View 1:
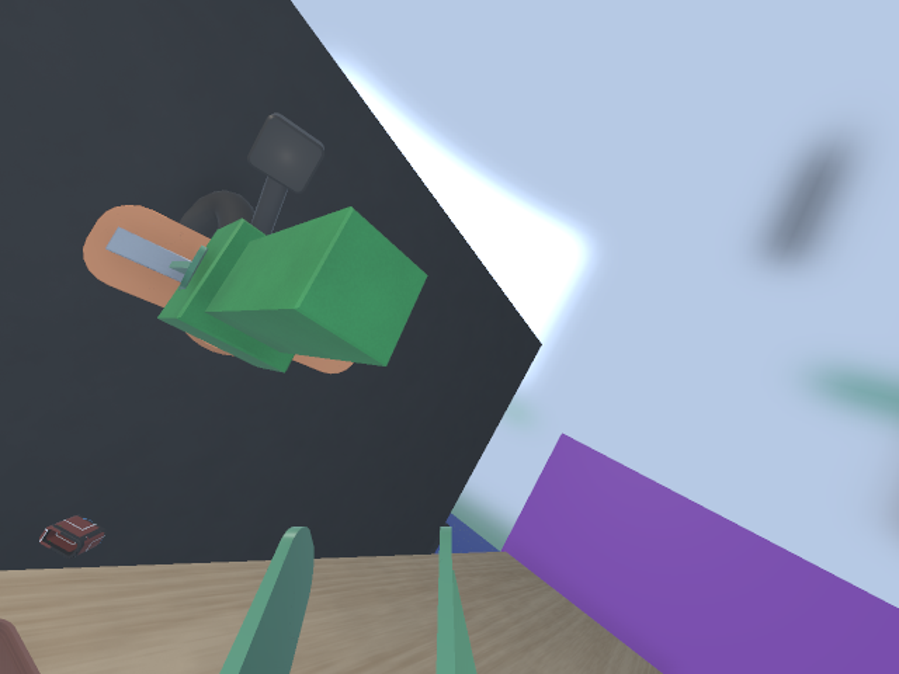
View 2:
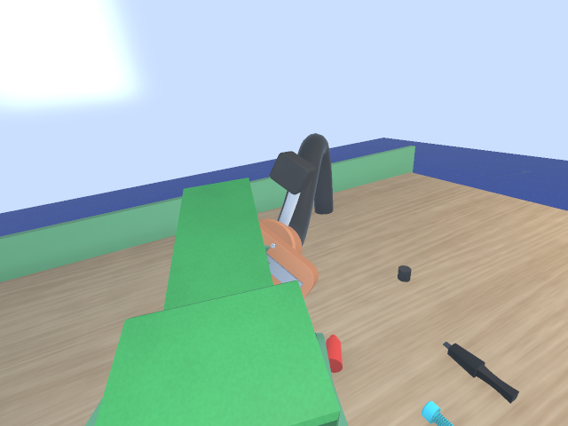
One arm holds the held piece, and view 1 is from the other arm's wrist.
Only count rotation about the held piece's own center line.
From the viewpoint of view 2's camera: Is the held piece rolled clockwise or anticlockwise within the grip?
Anticlockwise
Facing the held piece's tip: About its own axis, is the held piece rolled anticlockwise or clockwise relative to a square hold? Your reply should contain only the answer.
Clockwise
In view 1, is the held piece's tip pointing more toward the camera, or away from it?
Toward
